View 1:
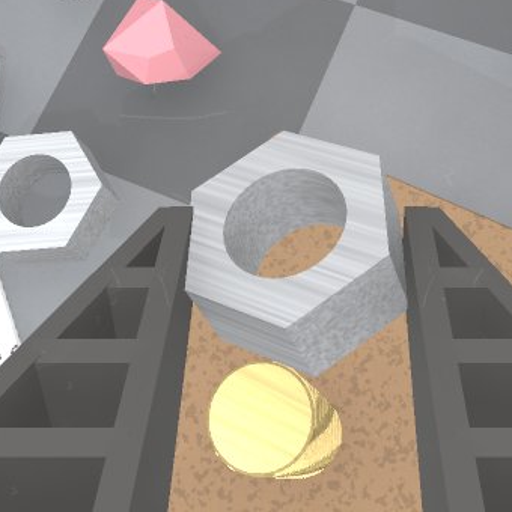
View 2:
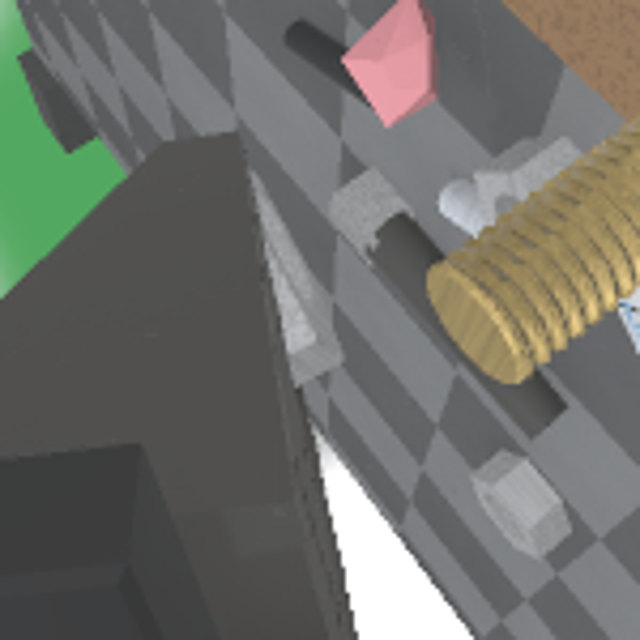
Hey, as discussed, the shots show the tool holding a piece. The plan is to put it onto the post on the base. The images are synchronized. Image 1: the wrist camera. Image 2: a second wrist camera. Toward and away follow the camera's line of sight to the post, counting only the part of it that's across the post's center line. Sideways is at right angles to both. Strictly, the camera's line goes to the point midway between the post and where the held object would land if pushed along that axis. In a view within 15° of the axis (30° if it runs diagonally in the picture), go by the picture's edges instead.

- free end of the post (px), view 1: (260, 417)
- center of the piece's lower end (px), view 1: (312, 275)
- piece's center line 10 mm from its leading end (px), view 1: (292, 236)
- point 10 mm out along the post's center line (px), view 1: (248, 412)
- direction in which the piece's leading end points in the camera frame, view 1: [0.26, 0.66, 0.71]
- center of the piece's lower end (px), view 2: (285, 250)
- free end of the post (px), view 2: (470, 327)
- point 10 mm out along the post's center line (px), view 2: (400, 380)
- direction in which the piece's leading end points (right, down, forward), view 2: [0.88, -0.47, -0.07]
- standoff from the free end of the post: 11.1 mm
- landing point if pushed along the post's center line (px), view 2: (360, 198)
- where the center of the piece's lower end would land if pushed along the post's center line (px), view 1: (319, 290)
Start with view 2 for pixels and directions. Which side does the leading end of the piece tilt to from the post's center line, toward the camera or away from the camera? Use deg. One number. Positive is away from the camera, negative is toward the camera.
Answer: -19.7
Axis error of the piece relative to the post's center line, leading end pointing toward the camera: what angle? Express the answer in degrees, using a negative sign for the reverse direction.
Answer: 19.7
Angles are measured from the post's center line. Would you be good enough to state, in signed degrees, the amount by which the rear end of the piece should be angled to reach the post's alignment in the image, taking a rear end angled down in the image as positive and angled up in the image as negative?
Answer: +8.1°
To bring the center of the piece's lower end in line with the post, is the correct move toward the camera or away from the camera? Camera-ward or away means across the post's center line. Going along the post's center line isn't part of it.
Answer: toward
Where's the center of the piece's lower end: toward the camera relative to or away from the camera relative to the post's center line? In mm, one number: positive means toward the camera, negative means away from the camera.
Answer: -4.4
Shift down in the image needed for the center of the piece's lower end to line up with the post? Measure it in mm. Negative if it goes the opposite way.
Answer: 18.9
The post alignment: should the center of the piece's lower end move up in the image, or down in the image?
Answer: down
